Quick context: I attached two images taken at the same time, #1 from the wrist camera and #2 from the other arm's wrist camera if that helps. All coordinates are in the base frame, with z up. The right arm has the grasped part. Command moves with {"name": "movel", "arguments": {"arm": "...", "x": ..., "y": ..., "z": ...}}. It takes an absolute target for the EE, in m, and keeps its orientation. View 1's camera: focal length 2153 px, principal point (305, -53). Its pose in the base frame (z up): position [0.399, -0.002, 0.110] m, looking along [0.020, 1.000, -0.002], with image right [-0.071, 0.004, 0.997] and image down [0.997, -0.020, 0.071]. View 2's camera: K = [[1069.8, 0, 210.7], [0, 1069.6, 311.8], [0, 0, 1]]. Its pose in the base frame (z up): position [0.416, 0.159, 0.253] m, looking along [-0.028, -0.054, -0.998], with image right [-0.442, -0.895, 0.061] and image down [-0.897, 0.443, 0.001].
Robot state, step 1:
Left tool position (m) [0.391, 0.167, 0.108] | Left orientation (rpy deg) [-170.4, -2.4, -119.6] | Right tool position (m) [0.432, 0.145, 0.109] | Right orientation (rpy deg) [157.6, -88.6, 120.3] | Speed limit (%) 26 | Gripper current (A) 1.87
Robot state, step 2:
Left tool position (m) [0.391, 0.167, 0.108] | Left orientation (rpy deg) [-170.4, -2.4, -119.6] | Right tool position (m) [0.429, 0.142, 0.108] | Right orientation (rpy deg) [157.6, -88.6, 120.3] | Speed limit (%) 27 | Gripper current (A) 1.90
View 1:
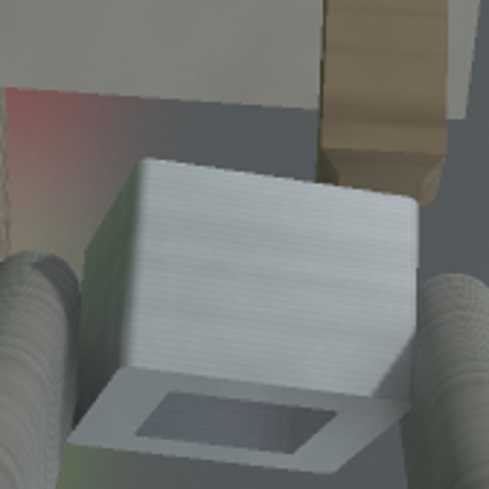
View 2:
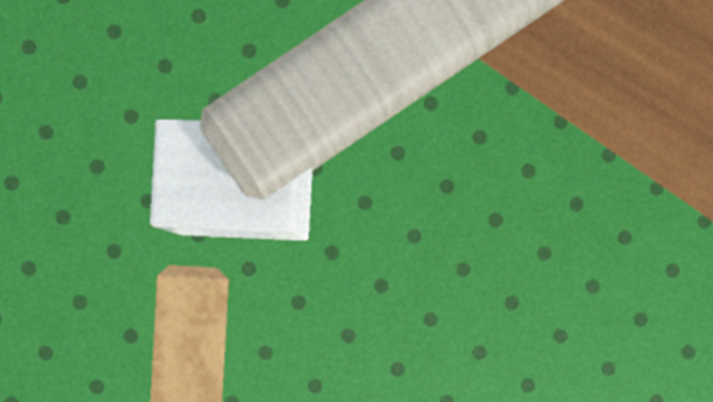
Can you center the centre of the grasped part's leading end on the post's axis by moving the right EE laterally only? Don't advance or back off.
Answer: {"name": "movel", "arguments": {"arm": "right", "x": 0.432, "y": 0.147, "z": 0.117}}
